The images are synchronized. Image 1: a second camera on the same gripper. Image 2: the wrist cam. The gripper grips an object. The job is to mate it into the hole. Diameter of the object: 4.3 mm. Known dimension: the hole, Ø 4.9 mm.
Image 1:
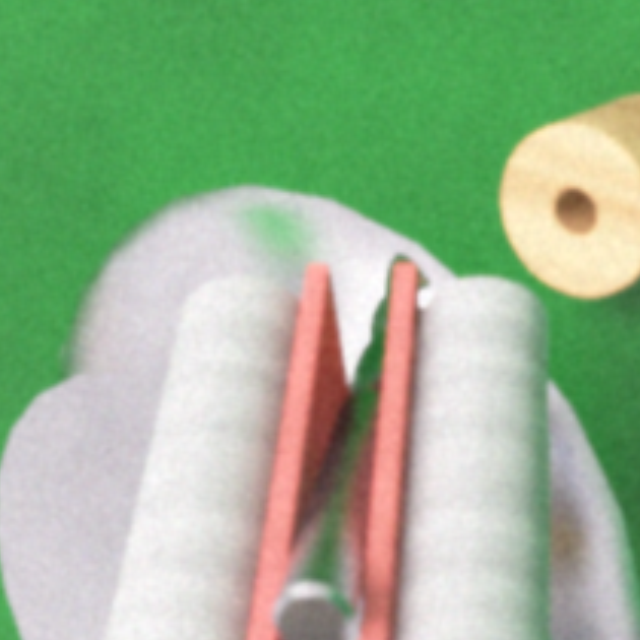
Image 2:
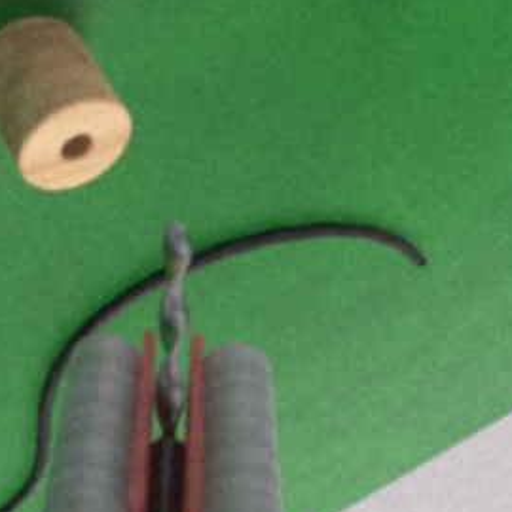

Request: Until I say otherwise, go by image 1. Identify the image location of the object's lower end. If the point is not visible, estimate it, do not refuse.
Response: (410, 272)
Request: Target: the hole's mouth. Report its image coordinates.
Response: (574, 213)
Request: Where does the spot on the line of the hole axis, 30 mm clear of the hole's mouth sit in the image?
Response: (387, 307)
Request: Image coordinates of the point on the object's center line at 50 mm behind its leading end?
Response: (330, 560)
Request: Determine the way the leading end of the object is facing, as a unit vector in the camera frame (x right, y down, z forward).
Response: [0.00, -0.34, 0.94]
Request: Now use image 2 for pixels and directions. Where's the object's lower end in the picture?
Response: (178, 227)
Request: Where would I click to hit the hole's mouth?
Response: (77, 147)
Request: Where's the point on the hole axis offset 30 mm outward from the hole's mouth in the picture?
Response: (180, 313)
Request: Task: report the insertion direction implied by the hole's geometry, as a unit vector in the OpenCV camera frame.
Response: [-0.51, -0.82, 0.24]
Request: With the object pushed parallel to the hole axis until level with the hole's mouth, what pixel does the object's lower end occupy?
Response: (114, 126)
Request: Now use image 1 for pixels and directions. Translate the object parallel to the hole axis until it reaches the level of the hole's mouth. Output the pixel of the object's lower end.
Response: (523, 218)
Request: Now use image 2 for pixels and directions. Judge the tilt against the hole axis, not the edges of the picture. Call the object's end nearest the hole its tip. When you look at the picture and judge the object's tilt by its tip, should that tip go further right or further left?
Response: The tip should go further left.
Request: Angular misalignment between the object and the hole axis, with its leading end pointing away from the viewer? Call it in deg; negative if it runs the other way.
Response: 9
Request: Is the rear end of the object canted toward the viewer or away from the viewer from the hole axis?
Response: Toward
